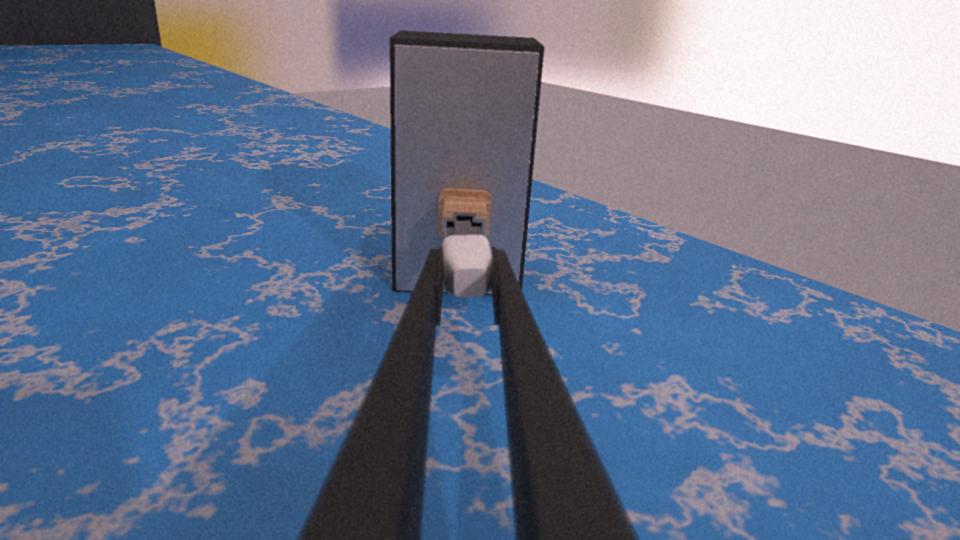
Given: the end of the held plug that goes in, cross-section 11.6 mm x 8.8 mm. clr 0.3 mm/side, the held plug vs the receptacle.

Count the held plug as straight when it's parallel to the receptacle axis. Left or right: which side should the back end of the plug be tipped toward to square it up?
Left
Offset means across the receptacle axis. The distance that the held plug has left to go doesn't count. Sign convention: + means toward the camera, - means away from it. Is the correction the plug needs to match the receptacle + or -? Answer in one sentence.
The correction is -.
